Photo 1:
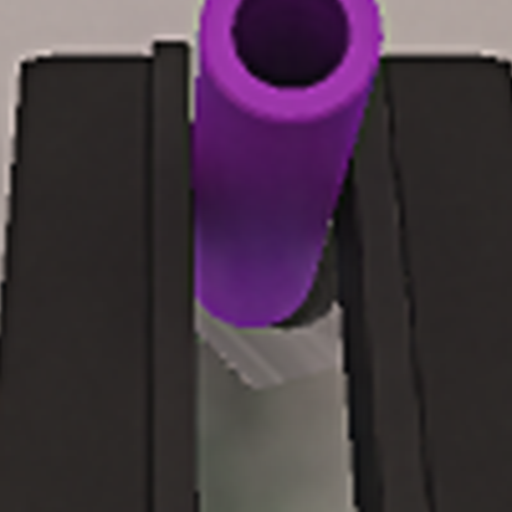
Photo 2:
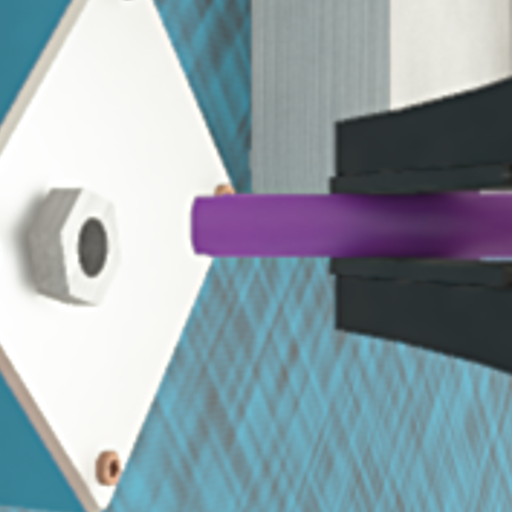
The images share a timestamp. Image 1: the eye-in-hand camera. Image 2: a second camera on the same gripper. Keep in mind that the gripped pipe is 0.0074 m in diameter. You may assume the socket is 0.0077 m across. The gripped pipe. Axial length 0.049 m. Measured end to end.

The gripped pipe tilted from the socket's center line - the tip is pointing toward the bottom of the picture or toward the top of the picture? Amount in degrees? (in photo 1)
9° down
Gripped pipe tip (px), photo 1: (250, 263)
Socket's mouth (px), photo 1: (285, 266)
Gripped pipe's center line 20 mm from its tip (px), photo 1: (263, 188)
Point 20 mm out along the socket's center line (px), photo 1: (305, 257)
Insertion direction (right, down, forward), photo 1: [-0.01, 0.17, 0.98]
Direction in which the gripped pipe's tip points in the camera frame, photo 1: [0.00, 0.33, 0.94]
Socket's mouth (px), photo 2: (92, 247)
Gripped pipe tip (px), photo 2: (198, 225)
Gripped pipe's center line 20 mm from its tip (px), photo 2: (365, 225)
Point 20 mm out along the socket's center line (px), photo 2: (239, 250)
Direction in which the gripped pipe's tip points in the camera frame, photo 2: [-0.93, 0.00, 0.37]
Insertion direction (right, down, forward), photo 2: [-0.86, -0.01, 0.52]
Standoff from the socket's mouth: 14.6 mm
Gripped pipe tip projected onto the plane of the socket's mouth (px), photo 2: (92, 224)
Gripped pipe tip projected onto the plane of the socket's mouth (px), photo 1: (240, 269)
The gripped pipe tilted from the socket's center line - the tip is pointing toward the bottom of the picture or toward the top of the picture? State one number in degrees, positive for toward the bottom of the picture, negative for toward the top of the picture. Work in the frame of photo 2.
1
